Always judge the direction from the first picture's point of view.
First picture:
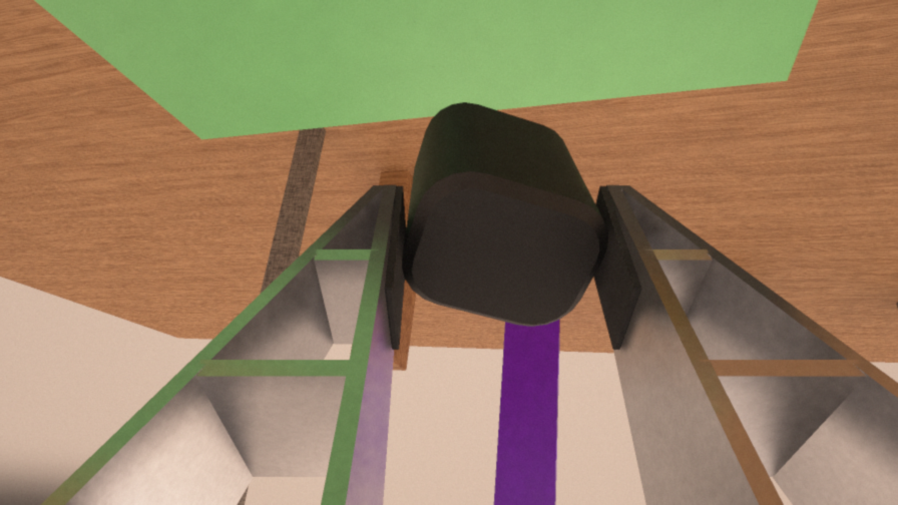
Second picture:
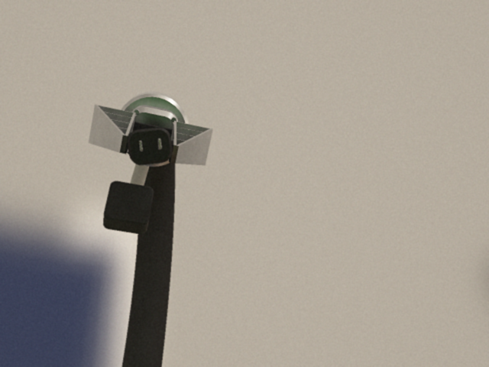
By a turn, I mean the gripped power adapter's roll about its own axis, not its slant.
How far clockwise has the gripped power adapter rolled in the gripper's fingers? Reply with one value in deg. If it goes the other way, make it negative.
18
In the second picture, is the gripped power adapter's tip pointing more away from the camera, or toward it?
toward
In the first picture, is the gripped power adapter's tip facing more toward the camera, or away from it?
away
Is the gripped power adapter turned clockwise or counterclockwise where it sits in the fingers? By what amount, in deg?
clockwise, 18 degrees
